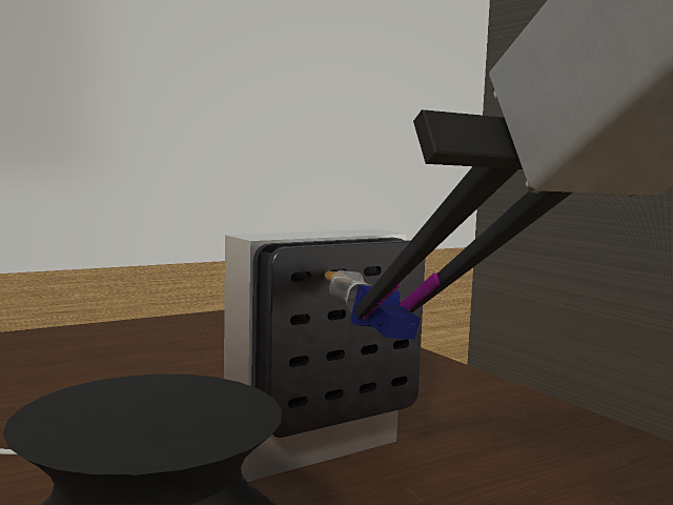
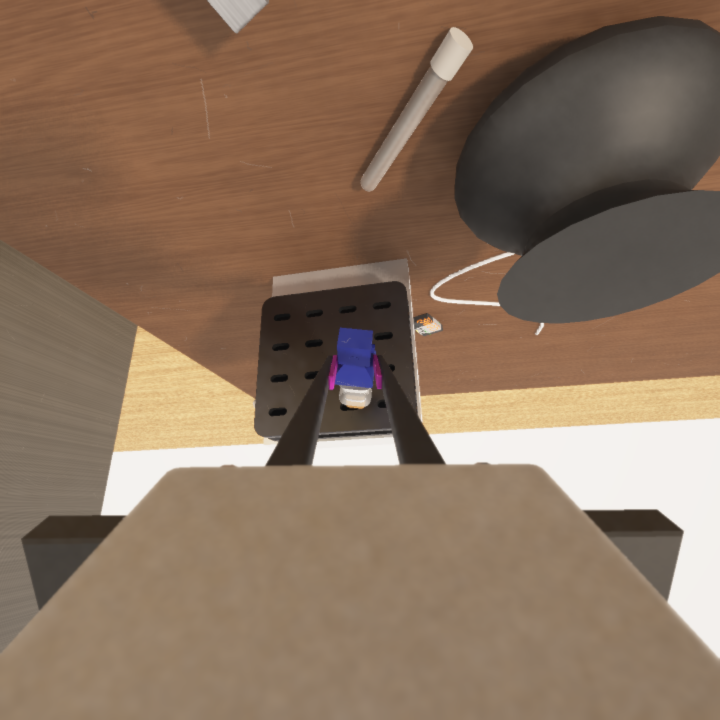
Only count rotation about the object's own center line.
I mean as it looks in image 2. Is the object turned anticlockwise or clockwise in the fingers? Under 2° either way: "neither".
Clockwise
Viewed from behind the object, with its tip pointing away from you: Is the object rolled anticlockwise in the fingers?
No
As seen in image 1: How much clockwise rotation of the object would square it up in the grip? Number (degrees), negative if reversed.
-7
